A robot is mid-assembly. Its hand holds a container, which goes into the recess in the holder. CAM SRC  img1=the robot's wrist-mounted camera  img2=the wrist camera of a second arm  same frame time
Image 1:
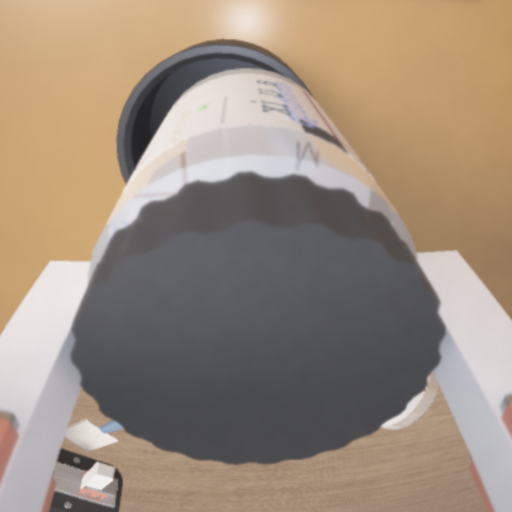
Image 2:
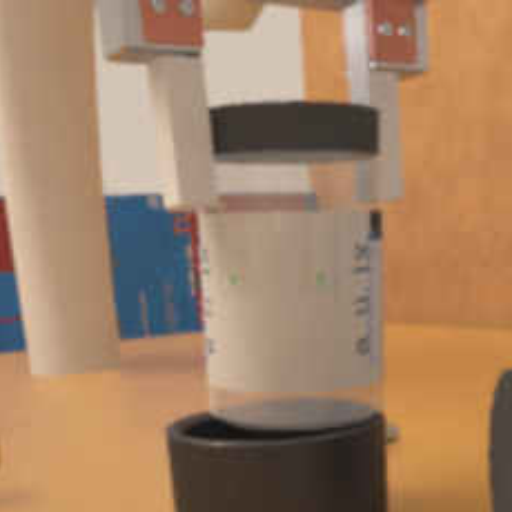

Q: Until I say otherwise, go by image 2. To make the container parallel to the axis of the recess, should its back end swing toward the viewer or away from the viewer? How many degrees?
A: 1.3 degrees away
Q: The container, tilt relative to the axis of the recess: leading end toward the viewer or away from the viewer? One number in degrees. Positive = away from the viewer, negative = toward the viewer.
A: 1.3
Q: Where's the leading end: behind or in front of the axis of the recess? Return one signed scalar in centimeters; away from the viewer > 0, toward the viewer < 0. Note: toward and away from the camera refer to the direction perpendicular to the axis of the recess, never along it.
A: 0.44
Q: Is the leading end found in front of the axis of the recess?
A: No
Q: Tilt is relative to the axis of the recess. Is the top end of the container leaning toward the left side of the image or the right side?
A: Right side
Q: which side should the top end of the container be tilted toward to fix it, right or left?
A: left
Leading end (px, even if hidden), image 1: (246, 153)
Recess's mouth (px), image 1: (219, 152)
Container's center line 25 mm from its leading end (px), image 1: (247, 187)
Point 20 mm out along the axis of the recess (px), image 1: (215, 176)
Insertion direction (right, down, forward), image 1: [-0.08, -0.45, 0.89]
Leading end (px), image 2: (297, 412)
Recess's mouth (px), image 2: (275, 419)
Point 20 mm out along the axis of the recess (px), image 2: (271, 355)
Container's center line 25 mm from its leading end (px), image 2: (295, 333)
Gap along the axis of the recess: 0.11 cm
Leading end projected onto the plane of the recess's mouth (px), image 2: (297, 415)
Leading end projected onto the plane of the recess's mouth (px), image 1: (246, 152)
